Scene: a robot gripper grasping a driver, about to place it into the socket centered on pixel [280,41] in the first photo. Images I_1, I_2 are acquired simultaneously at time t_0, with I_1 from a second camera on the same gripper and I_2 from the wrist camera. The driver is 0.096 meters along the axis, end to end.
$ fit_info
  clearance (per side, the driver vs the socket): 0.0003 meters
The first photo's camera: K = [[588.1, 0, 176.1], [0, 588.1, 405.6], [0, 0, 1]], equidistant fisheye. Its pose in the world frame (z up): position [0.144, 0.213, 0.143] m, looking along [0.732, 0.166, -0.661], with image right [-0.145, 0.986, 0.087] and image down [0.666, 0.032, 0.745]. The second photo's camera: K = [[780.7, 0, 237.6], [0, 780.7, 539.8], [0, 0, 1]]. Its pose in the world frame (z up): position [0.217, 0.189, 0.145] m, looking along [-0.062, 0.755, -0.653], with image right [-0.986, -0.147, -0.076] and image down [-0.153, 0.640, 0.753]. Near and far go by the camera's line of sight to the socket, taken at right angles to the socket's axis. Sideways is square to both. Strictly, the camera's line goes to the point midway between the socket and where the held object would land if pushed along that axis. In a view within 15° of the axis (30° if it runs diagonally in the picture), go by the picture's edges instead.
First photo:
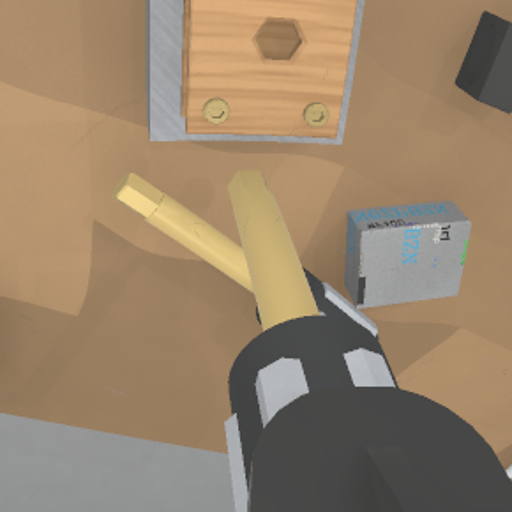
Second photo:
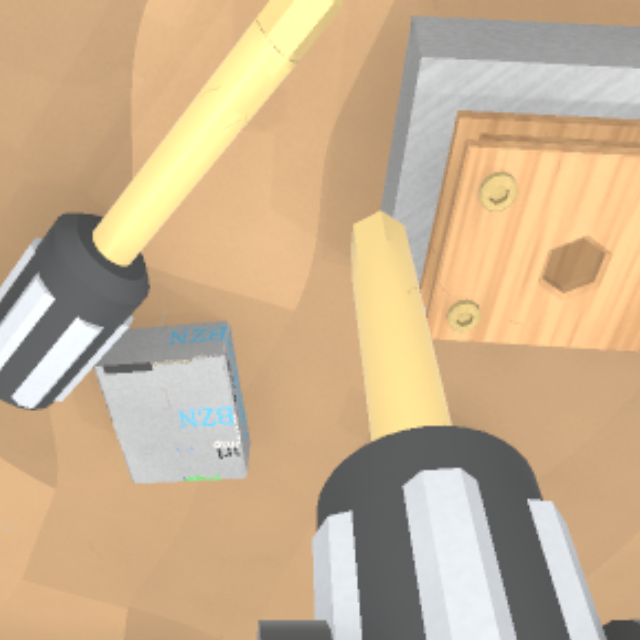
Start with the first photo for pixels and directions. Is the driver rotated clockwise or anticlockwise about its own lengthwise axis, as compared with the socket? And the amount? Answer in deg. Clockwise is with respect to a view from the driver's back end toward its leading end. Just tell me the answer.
1.5° anticlockwise
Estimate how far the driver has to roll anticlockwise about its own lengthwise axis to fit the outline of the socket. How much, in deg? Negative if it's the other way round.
-1.5
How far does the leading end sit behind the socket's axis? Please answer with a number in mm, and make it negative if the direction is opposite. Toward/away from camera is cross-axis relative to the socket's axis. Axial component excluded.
23.2
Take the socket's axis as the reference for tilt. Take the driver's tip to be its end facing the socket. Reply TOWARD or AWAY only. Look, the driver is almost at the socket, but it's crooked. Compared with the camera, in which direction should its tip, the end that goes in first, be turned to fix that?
TOWARD
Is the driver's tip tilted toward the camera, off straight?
No.
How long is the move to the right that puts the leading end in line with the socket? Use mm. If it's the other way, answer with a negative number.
20.9
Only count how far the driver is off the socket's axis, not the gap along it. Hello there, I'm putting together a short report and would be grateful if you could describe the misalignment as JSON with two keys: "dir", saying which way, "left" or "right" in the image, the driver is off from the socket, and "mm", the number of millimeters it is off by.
{"dir": "left", "mm": 20.9}
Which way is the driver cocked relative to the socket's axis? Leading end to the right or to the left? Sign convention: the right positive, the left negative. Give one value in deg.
1.1
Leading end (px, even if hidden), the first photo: x=247, y=185
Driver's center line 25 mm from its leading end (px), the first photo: x=267, y=245
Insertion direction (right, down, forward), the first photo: [-0.09, -0.75, 0.66]
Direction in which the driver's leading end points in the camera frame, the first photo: [-0.04, -0.72, 0.69]
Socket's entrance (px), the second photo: x=574, y=269
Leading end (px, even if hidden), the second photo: x=376, y=237
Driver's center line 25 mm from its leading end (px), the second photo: x=392, y=327
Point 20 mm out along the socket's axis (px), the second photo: x=604, y=346
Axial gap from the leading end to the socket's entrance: 1.8 mm
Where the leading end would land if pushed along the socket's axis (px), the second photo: x=376, y=231
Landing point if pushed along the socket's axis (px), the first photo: x=245, y=181
